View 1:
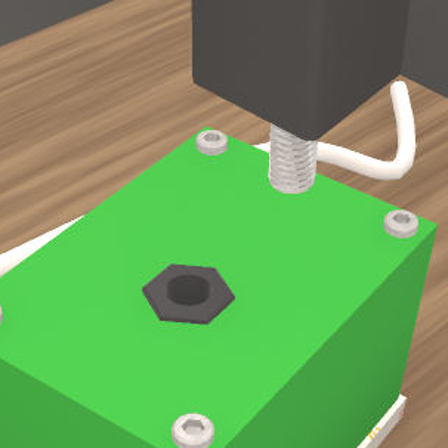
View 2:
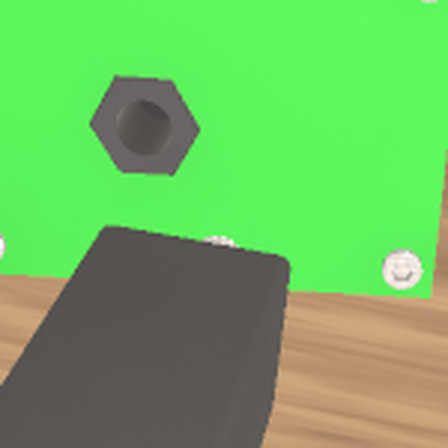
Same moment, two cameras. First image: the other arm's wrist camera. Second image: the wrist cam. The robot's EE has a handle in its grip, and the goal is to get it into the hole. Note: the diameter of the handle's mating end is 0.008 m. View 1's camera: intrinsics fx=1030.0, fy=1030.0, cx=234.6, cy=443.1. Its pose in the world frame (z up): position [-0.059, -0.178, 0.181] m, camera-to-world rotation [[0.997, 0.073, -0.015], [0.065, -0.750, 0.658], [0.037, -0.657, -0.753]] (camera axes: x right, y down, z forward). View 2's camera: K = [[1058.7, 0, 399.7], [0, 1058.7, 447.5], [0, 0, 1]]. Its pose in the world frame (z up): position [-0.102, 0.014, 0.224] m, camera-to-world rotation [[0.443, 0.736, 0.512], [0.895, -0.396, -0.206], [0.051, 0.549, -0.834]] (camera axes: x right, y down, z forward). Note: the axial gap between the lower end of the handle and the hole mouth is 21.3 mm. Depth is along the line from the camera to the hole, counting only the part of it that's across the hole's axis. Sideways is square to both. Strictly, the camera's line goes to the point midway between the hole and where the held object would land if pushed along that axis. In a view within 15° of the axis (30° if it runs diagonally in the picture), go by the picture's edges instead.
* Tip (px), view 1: (291, 179)
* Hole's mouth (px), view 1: (188, 289)
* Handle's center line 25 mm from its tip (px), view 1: (299, 46)
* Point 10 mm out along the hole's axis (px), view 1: (188, 245)
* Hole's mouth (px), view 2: (144, 128)
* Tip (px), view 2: (218, 260)
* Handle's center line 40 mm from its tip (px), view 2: (154, 405)
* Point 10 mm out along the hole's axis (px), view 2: (134, 148)
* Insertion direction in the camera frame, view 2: [-0.05, -0.55, 0.83]
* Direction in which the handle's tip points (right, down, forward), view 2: [0.04, -0.56, 0.83]
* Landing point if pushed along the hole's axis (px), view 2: (230, 207)
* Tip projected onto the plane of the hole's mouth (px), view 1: (282, 278)
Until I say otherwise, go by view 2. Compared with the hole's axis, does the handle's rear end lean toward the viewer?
No
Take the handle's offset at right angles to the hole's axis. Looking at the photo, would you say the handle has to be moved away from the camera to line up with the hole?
No
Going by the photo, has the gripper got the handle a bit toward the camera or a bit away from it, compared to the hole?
A bit away from the camera, 6.7 mm.
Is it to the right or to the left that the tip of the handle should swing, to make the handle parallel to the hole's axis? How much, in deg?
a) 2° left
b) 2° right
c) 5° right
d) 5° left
d
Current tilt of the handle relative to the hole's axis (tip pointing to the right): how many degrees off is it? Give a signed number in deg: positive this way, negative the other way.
5
